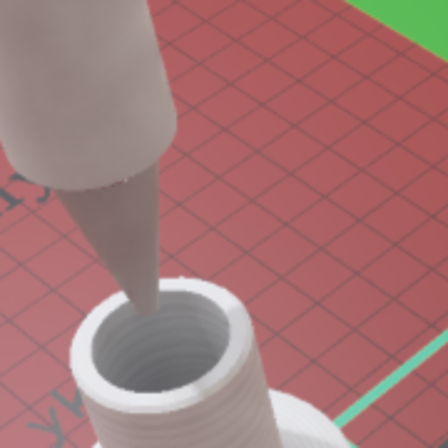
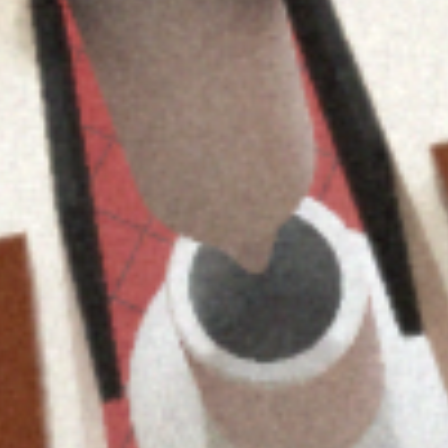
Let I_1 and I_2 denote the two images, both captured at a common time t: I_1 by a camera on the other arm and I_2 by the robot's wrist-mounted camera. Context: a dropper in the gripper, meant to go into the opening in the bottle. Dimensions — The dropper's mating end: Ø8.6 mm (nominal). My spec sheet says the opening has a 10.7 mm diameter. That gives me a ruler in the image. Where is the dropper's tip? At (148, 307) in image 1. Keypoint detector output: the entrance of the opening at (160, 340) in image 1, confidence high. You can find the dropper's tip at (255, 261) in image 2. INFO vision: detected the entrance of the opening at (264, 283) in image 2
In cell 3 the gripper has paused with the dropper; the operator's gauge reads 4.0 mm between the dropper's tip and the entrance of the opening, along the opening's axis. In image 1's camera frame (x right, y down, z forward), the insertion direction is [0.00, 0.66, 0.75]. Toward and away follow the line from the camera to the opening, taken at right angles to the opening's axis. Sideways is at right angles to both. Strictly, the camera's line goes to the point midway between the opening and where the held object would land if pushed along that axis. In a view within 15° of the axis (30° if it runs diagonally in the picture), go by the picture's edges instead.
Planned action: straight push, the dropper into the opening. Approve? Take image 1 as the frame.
Yes. It's lined up and straight, so guide it straight in.
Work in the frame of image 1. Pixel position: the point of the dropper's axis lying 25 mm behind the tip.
(65, 50)
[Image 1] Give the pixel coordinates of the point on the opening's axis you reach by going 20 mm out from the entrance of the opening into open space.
(100, 149)
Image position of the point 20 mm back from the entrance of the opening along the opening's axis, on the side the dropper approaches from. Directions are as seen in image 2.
(230, 167)
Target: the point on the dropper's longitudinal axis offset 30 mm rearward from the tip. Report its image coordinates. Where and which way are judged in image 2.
(198, 71)
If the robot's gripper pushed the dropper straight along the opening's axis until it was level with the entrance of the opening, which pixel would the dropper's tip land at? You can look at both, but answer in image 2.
(261, 282)
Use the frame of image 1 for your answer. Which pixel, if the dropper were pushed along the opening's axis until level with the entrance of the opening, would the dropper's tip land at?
(158, 342)
